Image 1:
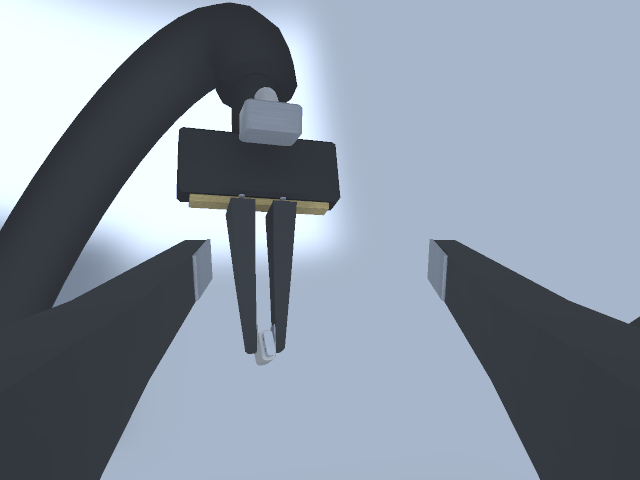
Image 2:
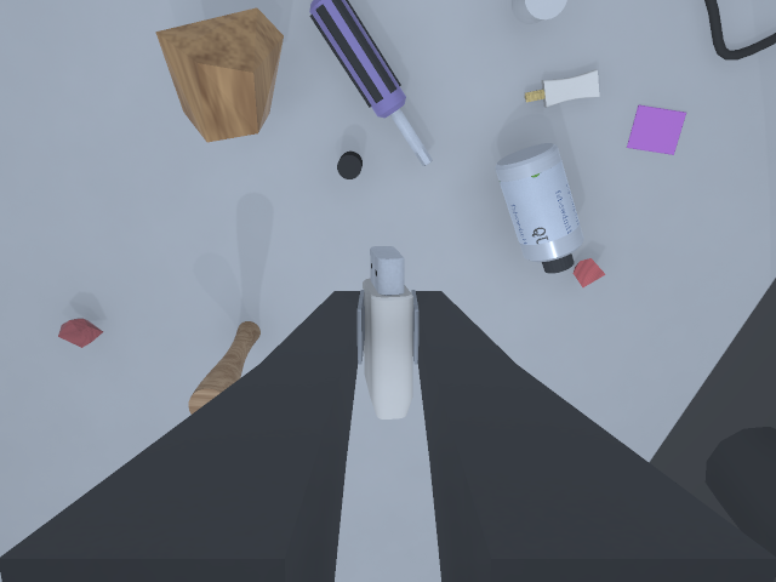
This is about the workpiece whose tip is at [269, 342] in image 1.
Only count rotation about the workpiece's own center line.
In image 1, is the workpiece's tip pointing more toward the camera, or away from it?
toward
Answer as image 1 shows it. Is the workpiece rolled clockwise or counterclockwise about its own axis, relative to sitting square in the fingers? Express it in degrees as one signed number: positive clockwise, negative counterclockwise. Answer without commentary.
-9
